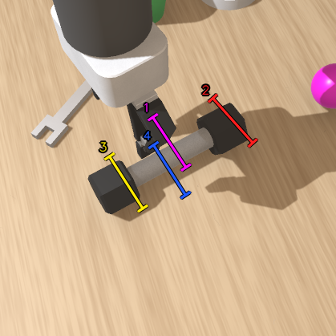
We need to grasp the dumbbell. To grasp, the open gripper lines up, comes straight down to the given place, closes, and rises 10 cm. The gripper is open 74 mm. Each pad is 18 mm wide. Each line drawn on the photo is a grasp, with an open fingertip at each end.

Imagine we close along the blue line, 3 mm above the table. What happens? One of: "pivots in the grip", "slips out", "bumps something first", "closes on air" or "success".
success
